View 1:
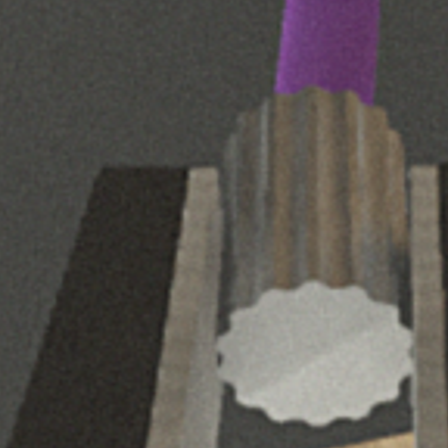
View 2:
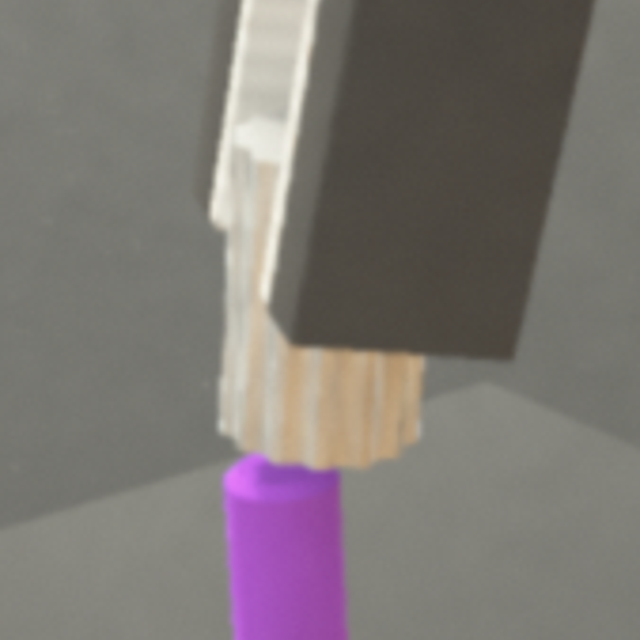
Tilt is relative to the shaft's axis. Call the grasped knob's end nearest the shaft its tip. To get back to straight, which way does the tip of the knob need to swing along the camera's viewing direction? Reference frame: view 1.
Toward the camera

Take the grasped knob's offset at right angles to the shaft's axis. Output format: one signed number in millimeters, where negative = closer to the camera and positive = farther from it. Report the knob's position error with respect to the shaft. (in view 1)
-3.1

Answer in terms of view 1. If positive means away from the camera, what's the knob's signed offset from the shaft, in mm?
-3.1 mm

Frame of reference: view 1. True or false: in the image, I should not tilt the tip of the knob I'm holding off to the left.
True
